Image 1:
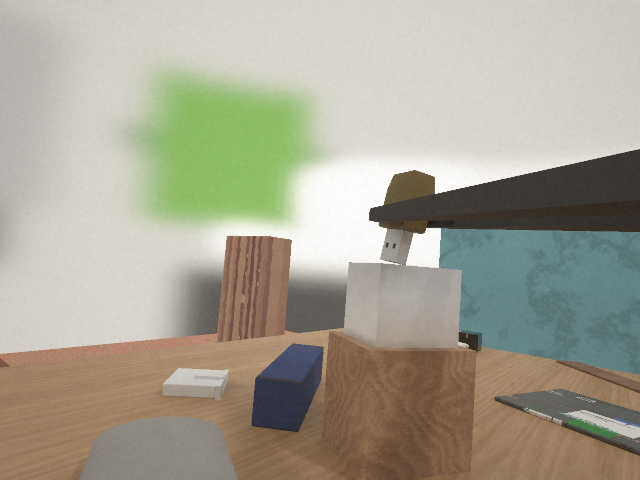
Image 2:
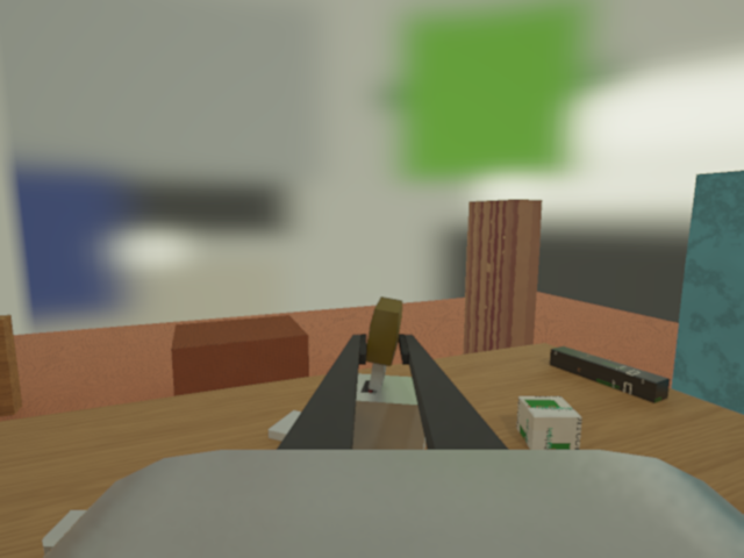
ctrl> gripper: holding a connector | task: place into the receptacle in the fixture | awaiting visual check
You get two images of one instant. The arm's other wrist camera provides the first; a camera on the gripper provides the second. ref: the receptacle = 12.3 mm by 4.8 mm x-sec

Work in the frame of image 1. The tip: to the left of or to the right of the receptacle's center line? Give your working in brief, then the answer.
Tip at (392, 262), receptacle at (387, 264)
Gap along the axis ≈ 1.0 mm
Pushed straight in, it lands at (392, 265)
Its miss has a component of 4.9 px right
Scale that way ≈ 2.85 px/mm
Offset = 4.9 / 2.85 = 1.7 mm
Answer: right
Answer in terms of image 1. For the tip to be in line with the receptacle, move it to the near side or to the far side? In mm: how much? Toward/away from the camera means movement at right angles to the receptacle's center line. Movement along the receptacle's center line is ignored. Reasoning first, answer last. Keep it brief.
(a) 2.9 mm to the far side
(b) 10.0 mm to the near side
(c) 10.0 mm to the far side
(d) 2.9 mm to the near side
Image 1: tip at (392, 262), receptacle at (387, 264)
Image 2: tip at (377, 383), receptacle at (369, 386)
Let g be the gap along the axis, d the offset away from image 1's camera, and s the offset to the right in image 1
s ≈ 1.7 mm
In image 1 it looks 0.9 mm out along the axis: 1.0 g - 0.02 d = 0.9
In image 2 it looks 3.1 mm across the axis (right is positive): 0.62 d + 0.78 s = 3.1
Solving: g = 1.0 mm, d = 2.9 mm
Answer: d
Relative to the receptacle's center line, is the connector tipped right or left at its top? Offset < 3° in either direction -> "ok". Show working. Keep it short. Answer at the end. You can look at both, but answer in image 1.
Tip at (392, 262)
30 mm back along its center line: (412, 181)
If it were straight, that would be at (397, 180)
The difference has a component of 14.7 px right
At about 2.81 px/mm, that's 14.7 / 2.81 = 5.2 mm
Its top leans asin(5.2 / 30) = 10° that way, so its tip points left
Answer: right
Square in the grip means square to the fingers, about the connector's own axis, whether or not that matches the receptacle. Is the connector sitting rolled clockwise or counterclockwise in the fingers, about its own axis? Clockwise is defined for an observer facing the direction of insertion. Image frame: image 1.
clockwise
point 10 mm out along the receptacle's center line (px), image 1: (389, 236)
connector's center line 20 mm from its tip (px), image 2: (384, 335)
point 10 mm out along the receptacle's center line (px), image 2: (369, 361)
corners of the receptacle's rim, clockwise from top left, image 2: (365, 380), (377, 380), (372, 393), (360, 392)
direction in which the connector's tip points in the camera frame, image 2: [-0.13, 0.96, 0.26]
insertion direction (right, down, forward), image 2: [-0.01, 0.99, 0.15]
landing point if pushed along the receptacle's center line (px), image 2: (377, 385)
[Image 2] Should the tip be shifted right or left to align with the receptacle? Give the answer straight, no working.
left
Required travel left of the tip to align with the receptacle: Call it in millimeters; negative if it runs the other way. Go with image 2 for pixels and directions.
3.1
